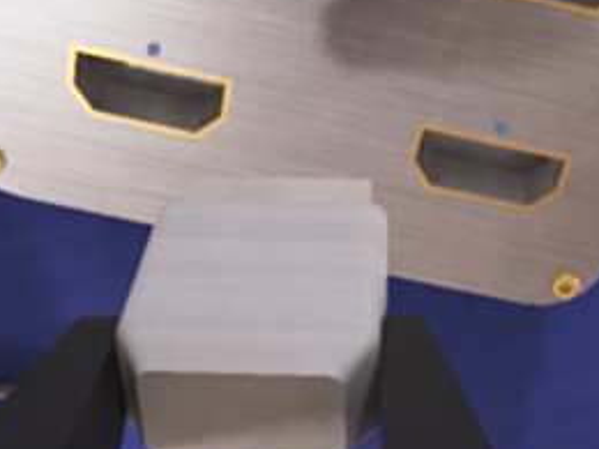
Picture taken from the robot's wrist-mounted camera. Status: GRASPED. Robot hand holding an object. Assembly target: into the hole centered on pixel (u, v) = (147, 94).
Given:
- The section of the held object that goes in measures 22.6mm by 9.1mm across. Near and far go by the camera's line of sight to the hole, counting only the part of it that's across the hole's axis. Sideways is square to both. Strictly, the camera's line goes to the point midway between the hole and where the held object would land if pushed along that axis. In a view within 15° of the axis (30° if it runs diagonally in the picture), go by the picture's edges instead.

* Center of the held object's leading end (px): [284, 208]
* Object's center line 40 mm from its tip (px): [246, 400]
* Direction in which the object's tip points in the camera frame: [0.05, -0.60, 0.80]
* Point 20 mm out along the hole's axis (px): [120, 156]
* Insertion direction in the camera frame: [0.05, -0.60, 0.80]
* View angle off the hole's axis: 27°
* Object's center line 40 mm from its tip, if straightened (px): [246, 400]
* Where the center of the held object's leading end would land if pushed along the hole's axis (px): [305, 100]
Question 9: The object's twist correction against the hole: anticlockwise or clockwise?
The twist correction is clockwise.
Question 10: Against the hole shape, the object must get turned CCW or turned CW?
CW
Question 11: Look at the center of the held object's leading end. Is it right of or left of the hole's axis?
Right
